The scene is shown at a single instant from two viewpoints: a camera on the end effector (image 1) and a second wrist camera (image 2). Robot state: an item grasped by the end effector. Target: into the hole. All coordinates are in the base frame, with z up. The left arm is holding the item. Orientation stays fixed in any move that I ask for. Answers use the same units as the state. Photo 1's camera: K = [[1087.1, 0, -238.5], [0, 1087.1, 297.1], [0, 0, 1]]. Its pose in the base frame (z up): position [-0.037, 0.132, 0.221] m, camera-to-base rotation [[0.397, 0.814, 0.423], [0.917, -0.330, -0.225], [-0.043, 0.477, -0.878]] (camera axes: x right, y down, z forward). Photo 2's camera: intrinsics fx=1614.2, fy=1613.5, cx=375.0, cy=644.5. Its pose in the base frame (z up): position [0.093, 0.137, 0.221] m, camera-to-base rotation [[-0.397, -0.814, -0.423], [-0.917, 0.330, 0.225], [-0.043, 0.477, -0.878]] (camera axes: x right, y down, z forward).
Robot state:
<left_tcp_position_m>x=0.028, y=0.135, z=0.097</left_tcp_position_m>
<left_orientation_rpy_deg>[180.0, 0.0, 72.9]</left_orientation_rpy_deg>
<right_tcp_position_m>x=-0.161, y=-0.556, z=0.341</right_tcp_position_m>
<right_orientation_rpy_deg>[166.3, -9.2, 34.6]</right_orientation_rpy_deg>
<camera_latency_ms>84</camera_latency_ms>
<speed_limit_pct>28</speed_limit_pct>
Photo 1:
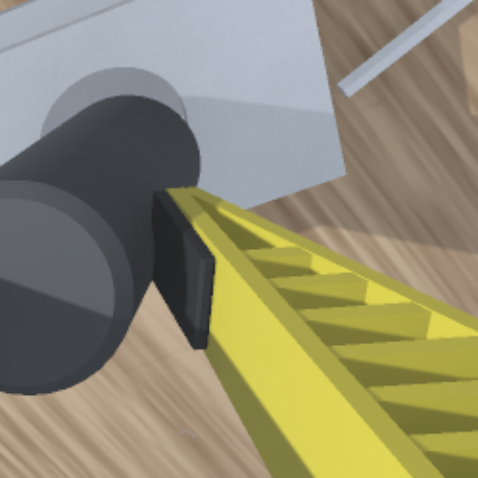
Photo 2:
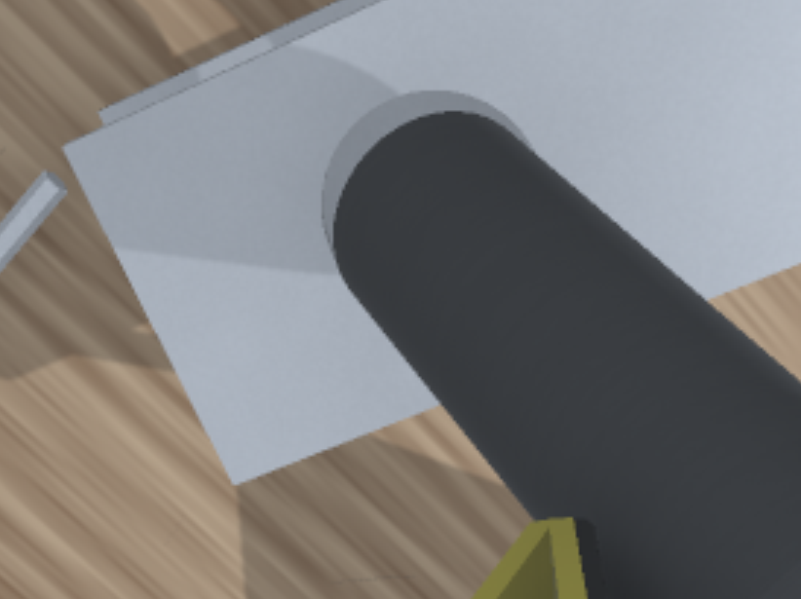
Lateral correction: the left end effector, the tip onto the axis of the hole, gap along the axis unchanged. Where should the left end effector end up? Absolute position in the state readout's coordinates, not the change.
x=0.027, y=0.135, z=0.097
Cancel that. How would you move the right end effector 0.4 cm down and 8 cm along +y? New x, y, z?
x=-0.161, y=-0.476, z=0.337
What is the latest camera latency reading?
84 ms
